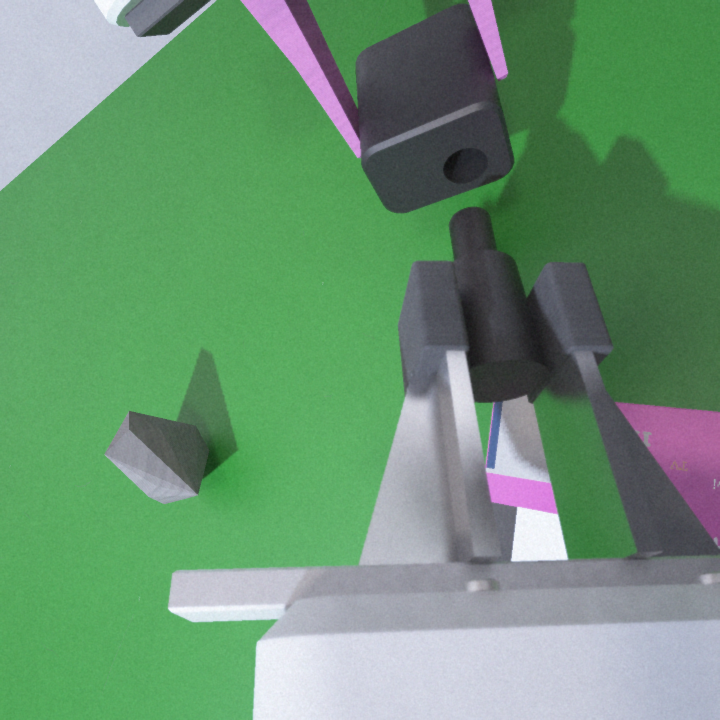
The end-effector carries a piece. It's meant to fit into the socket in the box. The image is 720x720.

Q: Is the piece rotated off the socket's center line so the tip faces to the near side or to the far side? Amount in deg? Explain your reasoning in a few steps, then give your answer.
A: If it were straight, the piece would be seen about 48° from end-on
It's seen about 48° from end-on
Its tail end leans 48 - 48 = 0°
Final answer: 0°
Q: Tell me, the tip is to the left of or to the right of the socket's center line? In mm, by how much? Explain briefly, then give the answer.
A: Tip at (469, 221), socket at (465, 166)
Gap along the axis ≈ 18.7 mm
Pushed straight in, it lands at (459, 170)
Its miss has a component of 6.1 px left
Scale that way ≈ 3.78 px/mm
Offset = 6.1 / 3.78 = 1.6 mm
Final answer: 1.6 mm left
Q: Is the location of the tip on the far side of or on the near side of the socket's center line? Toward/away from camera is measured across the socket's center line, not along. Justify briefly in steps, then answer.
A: Tip at (469, 221), socket at (465, 166)
Gap along the axis ≈ 18.7 mm
Pushed straight in, it lands at (459, 170)
Its miss has a component of 2.1 px to the far side
Scale that way ≈ 2.79 px/mm
Offset = 2.1 / 2.79 = 0.8 mm
Final answer: far side
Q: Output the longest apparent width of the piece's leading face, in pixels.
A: 41
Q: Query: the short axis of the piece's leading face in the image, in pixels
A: 27
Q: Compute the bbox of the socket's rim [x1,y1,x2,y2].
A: [443, 147, 487, 183]
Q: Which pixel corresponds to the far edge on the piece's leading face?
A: (471, 233)
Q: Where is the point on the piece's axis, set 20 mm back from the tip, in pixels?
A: (480, 283)
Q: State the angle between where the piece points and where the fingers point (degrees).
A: 2
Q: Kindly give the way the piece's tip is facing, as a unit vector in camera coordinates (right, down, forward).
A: [-0.03, -0.88, 0.47]
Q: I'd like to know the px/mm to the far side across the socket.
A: 2.8
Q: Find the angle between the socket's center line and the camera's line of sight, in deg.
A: 43
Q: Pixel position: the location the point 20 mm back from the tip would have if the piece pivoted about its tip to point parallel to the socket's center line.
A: (480, 283)
